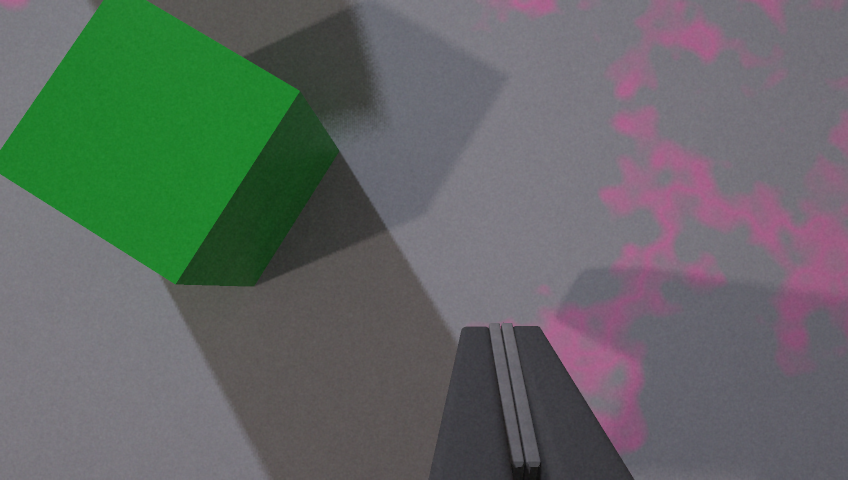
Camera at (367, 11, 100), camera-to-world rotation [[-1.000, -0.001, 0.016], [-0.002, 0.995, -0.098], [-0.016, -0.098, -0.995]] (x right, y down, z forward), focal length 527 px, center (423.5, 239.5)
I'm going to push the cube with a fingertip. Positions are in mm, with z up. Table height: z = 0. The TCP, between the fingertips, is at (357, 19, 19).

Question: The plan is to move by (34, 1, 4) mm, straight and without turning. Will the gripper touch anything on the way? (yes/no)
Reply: no

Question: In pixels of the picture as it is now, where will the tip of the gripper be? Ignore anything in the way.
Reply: (270, 350)

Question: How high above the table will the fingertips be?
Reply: 23 mm

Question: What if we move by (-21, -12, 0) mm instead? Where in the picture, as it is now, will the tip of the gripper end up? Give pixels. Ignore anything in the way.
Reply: (636, 266)

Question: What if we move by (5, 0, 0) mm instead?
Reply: (467, 344)
